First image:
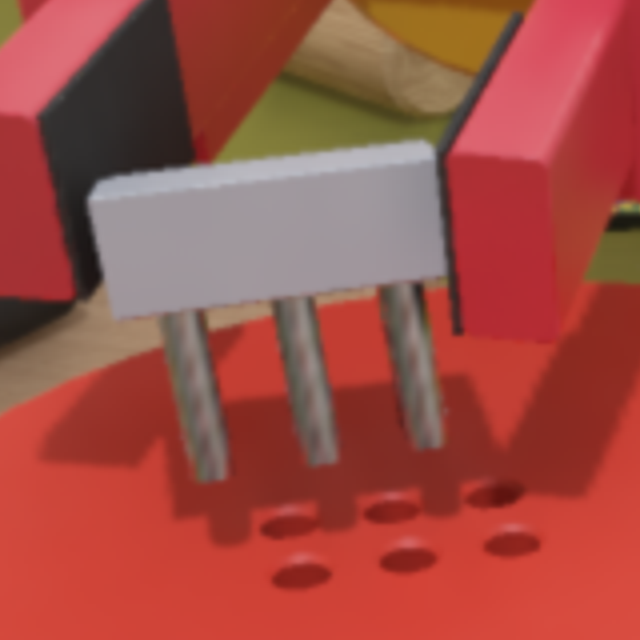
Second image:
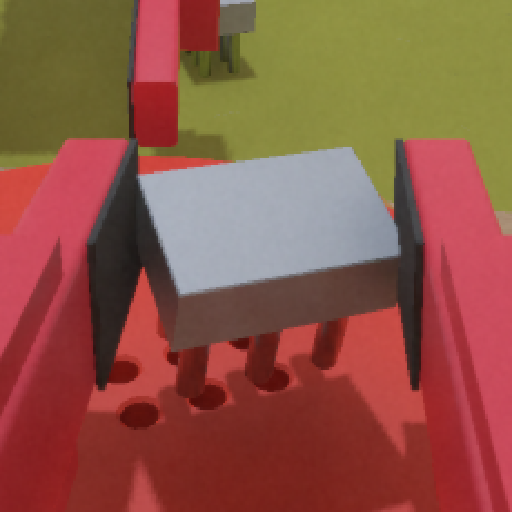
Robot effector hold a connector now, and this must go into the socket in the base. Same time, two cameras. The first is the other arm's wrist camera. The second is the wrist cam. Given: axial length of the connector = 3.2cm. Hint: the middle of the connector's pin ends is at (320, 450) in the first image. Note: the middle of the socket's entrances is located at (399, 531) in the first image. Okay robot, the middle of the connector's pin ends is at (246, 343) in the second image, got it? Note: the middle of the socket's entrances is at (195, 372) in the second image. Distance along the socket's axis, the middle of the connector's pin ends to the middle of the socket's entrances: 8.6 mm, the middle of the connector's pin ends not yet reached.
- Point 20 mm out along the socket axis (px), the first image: (379, 373)
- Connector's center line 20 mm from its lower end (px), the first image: (287, 275)
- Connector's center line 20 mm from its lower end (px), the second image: (262, 265)
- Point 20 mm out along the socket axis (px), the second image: (194, 278)
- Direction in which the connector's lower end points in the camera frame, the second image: [-0.17, 0.78, 0.60]
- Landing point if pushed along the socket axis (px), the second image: (246, 383)
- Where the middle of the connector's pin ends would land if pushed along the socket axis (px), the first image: (329, 515)
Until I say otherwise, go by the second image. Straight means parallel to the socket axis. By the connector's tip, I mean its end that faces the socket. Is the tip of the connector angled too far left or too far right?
Too far left
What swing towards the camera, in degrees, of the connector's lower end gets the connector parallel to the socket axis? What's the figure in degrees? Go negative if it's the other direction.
14
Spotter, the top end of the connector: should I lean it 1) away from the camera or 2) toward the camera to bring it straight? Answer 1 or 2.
1
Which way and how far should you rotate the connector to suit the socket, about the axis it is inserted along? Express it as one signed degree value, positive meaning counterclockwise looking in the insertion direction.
+2°
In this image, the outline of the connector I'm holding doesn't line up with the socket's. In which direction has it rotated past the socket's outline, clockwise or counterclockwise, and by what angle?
Clockwise, 2°.
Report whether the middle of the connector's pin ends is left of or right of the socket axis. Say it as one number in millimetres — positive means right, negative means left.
8.9
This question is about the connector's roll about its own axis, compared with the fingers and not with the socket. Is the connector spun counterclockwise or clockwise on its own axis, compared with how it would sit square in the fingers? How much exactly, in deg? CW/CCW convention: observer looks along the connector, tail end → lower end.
21° counterclockwise
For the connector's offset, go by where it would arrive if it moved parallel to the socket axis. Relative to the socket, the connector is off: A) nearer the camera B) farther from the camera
A
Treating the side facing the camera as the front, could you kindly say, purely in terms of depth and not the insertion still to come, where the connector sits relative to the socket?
In front of it
